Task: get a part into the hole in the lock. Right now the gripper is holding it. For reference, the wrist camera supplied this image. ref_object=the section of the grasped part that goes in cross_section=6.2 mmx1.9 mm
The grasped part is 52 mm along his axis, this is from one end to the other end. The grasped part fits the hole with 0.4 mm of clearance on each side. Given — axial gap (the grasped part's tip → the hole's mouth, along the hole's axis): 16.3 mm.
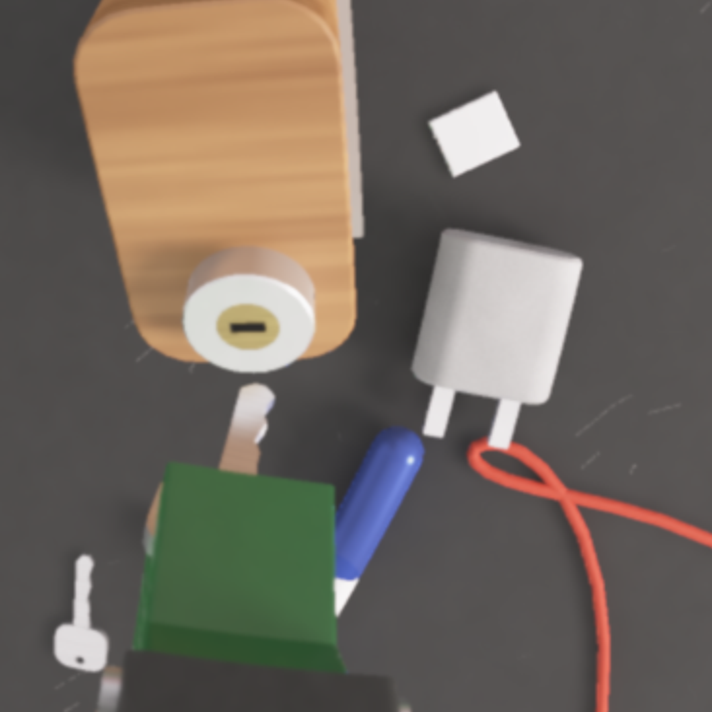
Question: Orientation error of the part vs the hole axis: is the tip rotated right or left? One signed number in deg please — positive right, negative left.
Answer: 4
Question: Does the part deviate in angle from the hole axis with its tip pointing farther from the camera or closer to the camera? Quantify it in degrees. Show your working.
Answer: If it were straight, the part would be seen about 47° from end-on
It's seen about 26° from end-on
Its back end leans 47 - 26 = 21° closer to the camera, so its tip points farther from the camera
Answer: 21 degrees farther
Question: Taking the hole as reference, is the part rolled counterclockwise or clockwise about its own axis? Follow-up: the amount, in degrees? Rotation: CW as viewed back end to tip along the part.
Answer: 17 degrees clockwise
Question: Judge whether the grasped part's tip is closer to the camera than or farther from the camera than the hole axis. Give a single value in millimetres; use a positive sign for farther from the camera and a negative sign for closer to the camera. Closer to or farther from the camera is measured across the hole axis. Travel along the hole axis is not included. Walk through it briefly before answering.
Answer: Tip at (259, 390), hole at (247, 327)
Gap along the axis ≈ 16.3 mm
Pushed straight in, it lands at (264, 326)
Its miss has a component of 2.3 px closer to the camera
Scale that way ≈ 3.89 px/mm
Offset = 2.3 / 3.89 = 0.6 mm
Answer: -0.6
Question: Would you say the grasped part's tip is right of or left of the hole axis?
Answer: Right
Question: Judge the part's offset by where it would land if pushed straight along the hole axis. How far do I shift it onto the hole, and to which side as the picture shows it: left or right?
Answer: 3.0 mm to the left
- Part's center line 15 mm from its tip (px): (249, 430)
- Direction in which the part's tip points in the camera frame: [0.16, -0.26, 0.95]
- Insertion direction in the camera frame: [0.11, -0.59, 0.80]
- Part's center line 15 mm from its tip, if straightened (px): (253, 457)
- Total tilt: 21 degrees
